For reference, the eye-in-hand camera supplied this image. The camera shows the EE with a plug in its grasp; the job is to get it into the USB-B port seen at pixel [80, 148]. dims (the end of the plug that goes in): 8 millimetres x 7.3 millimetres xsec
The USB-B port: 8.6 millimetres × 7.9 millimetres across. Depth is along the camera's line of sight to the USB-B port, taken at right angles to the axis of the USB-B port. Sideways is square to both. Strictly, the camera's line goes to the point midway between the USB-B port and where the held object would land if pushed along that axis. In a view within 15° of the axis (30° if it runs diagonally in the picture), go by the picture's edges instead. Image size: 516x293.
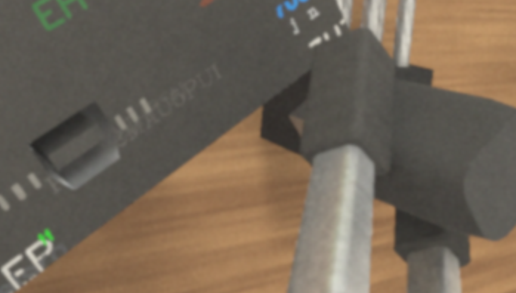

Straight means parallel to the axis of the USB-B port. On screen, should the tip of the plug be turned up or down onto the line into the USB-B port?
up

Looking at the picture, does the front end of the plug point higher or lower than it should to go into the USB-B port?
lower

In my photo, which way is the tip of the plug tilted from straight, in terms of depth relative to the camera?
Away from the camera

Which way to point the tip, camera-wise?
Toward the camera.

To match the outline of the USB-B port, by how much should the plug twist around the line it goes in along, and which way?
Clockwise, 3°.

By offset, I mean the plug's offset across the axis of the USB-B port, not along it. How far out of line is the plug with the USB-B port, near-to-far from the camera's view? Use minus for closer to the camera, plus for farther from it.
+29.2 mm

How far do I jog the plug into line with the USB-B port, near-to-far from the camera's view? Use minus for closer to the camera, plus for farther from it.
-29.2 mm

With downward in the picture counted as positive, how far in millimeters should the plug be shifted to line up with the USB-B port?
+16.8 mm

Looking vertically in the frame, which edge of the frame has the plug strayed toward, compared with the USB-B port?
The top edge

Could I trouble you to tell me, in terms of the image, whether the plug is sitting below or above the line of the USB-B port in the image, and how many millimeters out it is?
Above, 16.8 mm
